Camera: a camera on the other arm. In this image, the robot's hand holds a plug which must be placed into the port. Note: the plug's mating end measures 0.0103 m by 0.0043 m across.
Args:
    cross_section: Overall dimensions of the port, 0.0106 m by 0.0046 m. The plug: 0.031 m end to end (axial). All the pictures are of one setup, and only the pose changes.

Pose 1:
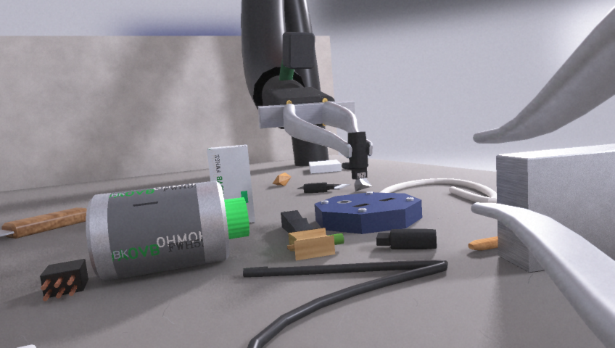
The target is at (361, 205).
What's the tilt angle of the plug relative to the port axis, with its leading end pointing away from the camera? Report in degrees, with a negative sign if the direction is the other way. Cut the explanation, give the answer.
0
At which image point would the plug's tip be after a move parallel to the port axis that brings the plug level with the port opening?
(361, 205)

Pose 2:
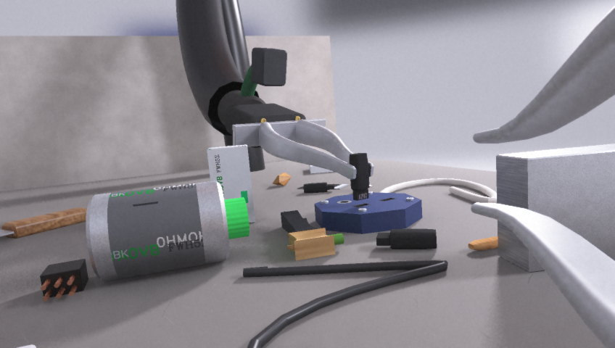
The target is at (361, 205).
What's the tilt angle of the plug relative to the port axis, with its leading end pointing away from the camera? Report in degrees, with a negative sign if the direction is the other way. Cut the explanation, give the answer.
0
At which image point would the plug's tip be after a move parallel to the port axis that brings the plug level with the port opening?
(361, 205)

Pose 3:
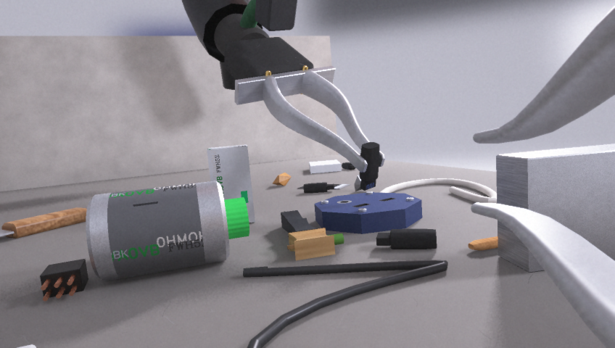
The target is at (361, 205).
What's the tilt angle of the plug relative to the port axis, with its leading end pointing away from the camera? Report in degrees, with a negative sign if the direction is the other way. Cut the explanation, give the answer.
+19
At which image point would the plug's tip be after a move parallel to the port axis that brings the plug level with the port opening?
(369, 204)

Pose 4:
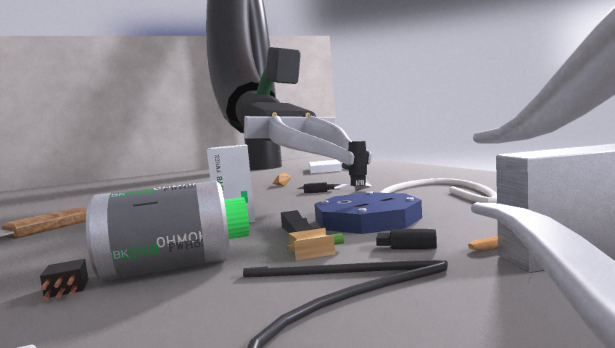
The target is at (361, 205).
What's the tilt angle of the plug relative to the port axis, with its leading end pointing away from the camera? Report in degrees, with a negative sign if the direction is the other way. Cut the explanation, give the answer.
-4
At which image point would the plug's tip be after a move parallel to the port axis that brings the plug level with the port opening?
(359, 202)

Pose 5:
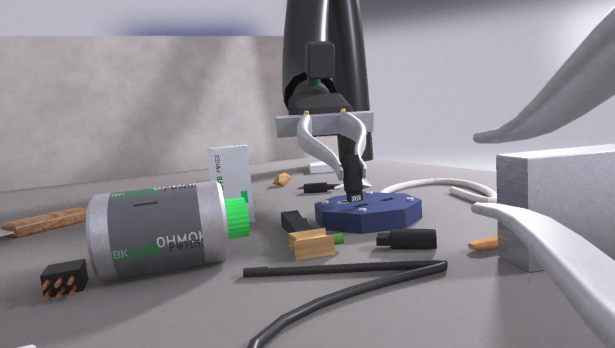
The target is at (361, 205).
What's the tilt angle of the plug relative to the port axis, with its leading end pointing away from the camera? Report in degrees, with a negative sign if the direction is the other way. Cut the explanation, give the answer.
-4
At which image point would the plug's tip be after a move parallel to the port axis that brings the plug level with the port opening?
(355, 206)

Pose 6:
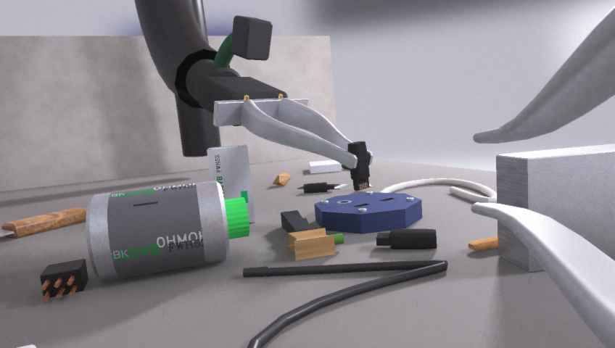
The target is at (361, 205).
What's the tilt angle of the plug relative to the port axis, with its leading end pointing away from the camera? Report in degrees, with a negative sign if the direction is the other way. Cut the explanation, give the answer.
+4
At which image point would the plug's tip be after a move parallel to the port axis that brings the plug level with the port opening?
(362, 206)

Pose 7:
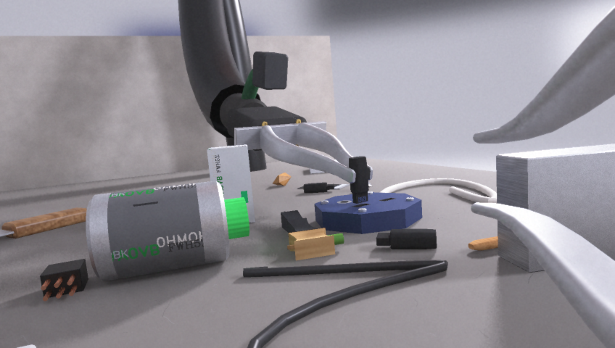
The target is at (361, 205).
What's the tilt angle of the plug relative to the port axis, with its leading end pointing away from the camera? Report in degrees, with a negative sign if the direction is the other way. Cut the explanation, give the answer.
+1
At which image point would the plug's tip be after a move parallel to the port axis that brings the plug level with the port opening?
(360, 204)

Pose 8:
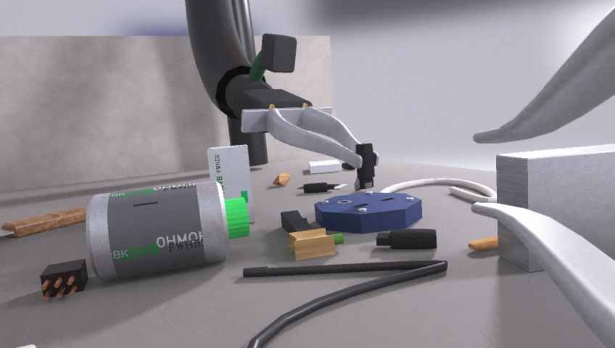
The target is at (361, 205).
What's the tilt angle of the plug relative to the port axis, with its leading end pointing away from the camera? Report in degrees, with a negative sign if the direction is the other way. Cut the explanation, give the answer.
0
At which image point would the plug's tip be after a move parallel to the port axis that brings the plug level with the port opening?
(367, 201)
